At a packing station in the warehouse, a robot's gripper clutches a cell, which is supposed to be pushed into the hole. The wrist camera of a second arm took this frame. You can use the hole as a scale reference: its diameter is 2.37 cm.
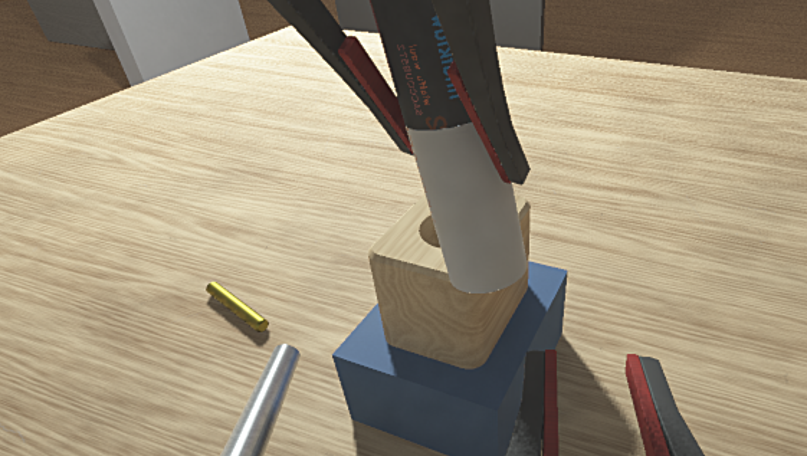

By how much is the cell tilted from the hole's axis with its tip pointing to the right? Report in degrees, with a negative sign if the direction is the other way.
10
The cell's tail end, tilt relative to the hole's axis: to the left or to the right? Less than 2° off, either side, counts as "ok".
left
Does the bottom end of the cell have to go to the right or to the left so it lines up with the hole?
left
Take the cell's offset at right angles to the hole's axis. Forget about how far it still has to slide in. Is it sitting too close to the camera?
Yes
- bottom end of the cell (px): (488, 270)
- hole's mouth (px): (456, 227)
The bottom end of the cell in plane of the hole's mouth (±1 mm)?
no
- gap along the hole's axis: 8 mm
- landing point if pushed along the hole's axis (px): (489, 292)
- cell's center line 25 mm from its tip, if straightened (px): (486, 188)
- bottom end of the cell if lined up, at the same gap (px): (454, 207)
